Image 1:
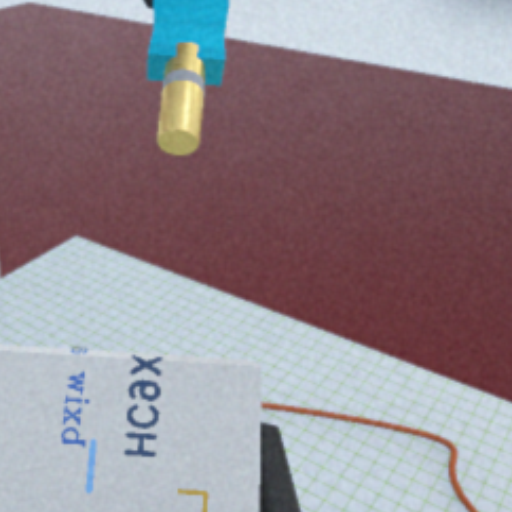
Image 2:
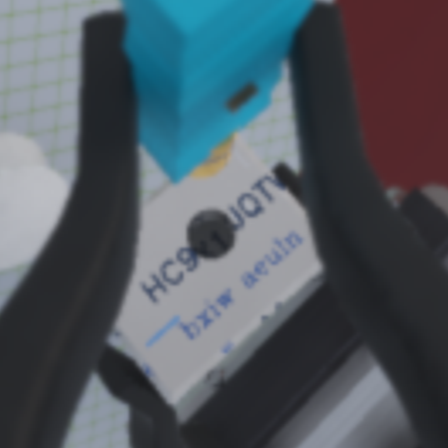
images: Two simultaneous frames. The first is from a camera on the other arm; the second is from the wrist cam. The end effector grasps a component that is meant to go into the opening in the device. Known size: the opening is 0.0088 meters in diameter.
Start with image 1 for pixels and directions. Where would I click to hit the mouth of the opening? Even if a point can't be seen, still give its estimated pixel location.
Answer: (149, 385)

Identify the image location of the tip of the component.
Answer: (178, 142)

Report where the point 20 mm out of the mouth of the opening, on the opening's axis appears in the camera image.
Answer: (156, 273)

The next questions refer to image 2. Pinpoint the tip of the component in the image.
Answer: (200, 148)

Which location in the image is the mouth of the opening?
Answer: (211, 234)

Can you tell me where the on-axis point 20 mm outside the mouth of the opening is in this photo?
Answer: (211, 219)

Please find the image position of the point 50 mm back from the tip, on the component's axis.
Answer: (217, 41)

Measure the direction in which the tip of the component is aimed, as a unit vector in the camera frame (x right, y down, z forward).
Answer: [-0.06, 0.35, 0.93]

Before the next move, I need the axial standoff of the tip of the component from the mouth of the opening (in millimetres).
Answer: 50.3 mm

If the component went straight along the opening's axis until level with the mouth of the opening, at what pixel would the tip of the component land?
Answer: (203, 201)

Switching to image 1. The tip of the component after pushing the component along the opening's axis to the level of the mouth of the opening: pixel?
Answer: (164, 394)

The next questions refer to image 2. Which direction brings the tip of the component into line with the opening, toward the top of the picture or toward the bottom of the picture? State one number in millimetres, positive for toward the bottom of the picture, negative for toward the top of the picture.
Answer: 5.6

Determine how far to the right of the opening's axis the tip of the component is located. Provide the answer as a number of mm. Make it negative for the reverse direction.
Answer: -1.4

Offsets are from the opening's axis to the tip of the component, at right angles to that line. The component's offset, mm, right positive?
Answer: -1.4 mm

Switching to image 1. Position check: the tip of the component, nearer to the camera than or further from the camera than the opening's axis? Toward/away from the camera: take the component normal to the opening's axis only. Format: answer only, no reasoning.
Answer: Further

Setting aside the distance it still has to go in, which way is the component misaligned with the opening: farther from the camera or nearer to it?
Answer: Farther

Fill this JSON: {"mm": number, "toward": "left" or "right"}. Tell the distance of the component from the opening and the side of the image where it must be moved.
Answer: {"mm": 2.5, "toward": "left"}

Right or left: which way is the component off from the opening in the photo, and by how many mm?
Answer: Right, 2.5 mm
